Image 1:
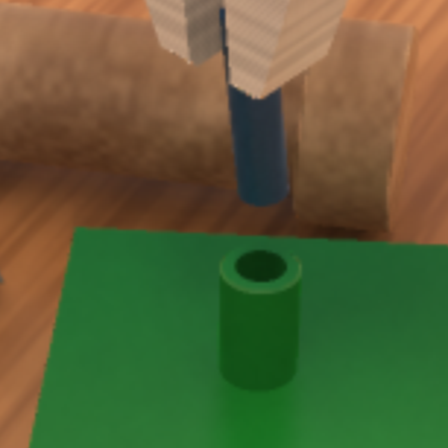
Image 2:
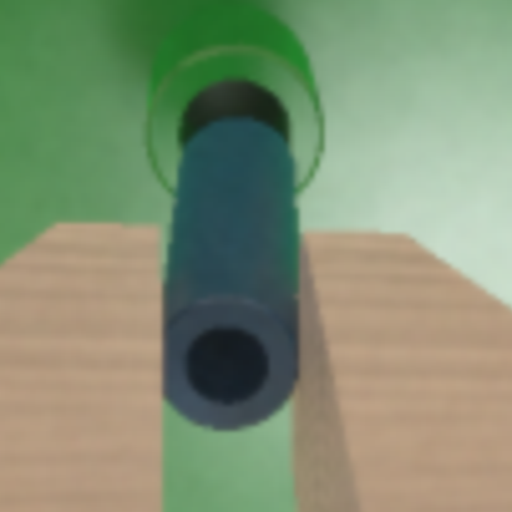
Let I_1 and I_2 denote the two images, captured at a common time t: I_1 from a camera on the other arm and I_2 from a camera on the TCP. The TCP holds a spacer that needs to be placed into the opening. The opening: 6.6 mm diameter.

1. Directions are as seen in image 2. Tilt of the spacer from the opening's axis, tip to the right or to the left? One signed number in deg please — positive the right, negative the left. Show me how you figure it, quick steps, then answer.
Tip at (237,175)
20 mm back along its center line: (229,313)
If it were straight, that would be at (243,267)
The difference has a component of 13.9 px to the left
At about 21.98 px/mm, that's 13.9 / 21.98 = 0.6 mm
Its tail end leans asin(0.6 / 20) = 2° that way, so its tip points to the right
Answer: +2

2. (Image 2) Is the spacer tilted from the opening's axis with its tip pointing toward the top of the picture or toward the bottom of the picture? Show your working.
Tip at (237,175)
20 mm back along its center line: (229,313)
If it were straight, that would be at (243,267)
The difference has a component of 46.6 px toward the bottom of the picture
At about 21.28 px/mm, that's 46.6 / 21.28 = 2.2 mm
Its tail end leans asin(2.2 / 20) = 6° that way, so its tip points toward the top of the picture
Answer: up

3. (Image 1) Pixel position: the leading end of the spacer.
(263,189)

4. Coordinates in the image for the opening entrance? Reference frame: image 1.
(260,266)

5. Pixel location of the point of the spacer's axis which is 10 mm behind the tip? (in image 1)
(257,124)

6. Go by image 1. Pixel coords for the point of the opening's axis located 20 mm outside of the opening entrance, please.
(264,134)

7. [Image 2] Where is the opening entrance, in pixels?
(235,134)

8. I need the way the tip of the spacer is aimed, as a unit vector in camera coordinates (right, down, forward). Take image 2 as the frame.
[0.01, -0.31, 0.95]

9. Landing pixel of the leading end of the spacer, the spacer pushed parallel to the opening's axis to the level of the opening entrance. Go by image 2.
(234,132)

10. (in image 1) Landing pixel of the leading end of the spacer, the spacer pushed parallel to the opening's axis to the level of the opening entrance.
(261,265)

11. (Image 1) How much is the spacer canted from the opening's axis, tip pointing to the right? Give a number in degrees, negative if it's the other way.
+5
